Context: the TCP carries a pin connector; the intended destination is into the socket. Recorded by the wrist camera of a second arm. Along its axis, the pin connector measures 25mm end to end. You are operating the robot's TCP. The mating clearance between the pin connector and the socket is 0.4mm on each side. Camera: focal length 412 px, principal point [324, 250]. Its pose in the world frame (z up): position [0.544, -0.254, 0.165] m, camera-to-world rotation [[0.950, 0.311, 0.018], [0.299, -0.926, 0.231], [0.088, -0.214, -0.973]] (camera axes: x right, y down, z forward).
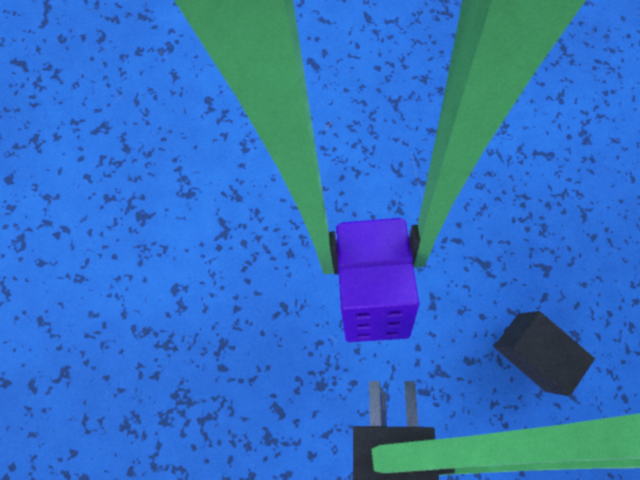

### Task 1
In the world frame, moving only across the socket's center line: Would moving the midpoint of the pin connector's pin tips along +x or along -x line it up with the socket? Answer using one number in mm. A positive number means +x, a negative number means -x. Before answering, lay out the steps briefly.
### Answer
Move right ≈ -2.1 mm, along [0.90, 0.37, 0.23]
Move to the far side ≈ -0.2 mm, along [0.32, -0.21, -0.92]
x: -2.1 × 0.9 + -0.2 × 0.32 = -2.0 mm
Final answer: -2.0
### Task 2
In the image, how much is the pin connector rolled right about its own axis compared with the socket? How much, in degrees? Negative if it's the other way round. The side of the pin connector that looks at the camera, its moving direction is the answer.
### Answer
-7
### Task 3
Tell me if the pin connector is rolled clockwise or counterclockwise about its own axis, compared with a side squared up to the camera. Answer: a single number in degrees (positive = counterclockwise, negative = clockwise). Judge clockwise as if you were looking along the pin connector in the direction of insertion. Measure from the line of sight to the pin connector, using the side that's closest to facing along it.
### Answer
3
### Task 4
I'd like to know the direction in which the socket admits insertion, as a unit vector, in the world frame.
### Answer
[-0.29, 0.91, -0.30]
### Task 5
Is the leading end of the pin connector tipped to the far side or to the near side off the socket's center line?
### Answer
Near side
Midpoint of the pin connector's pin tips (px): [394, 387]
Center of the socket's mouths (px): [379, 325]
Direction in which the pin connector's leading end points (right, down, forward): [0.03, -0.89, 0.45]
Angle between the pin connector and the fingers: 96 deg
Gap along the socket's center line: 16.2 mm
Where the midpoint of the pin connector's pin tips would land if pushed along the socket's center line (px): [386, 325]
